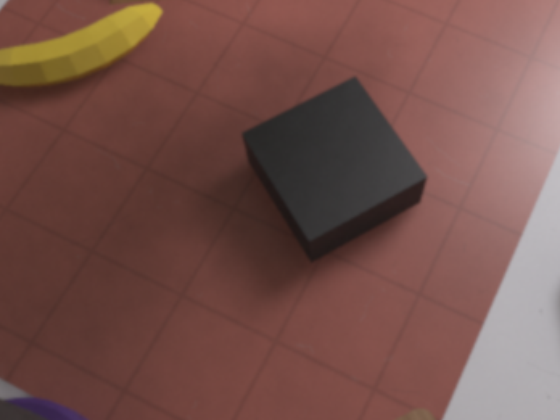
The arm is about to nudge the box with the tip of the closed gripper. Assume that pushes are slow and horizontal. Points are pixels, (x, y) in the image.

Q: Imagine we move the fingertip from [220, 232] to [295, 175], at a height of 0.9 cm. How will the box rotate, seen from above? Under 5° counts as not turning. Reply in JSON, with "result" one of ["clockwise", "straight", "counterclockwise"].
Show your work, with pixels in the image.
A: In the image, it goes mostly right.
The center of mass is at [333, 168]. Projected to the push's height, it's at [333, 175].
The push's line passes above the center of mass.
Pushing right, above the center of mass, turns it clockwise.
Answer: {"result": "clockwise"}
